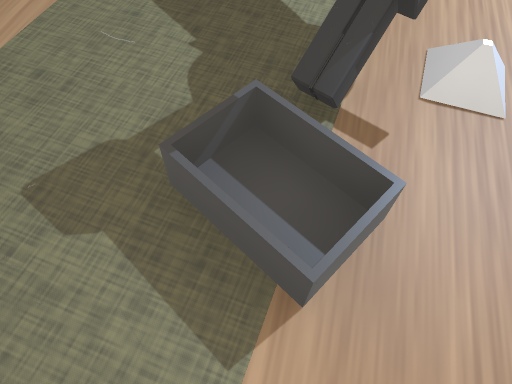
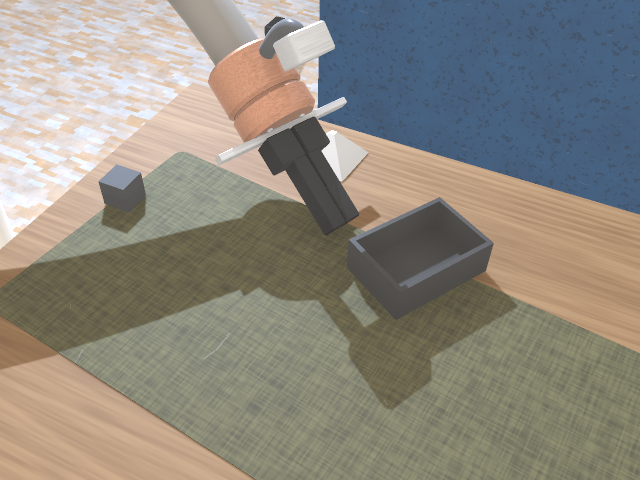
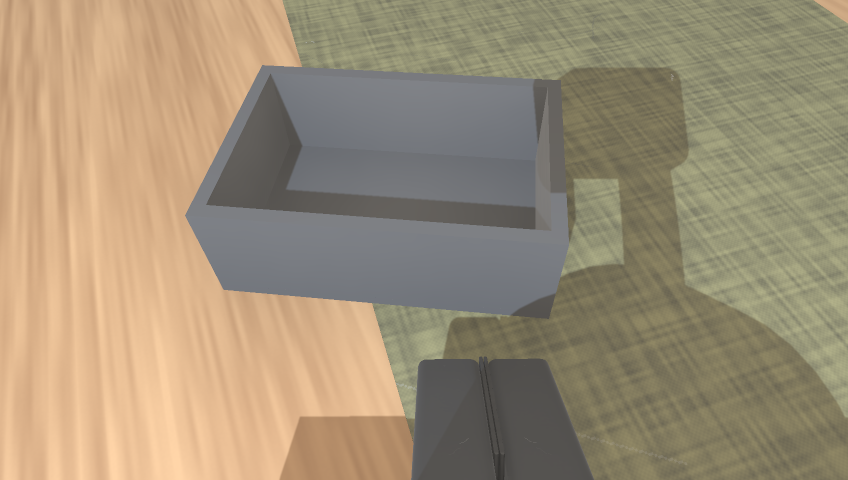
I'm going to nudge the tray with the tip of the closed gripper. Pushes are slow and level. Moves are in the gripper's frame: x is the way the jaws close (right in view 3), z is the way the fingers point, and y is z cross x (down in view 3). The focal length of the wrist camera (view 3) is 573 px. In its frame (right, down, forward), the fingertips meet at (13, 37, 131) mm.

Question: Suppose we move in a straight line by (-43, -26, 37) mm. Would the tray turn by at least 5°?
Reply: Yes.

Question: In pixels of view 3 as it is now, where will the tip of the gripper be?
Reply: (321, 246)

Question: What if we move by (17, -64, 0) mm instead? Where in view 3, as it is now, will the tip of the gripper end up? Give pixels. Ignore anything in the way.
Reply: (570, 115)

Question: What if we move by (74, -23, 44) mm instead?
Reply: (725, 247)
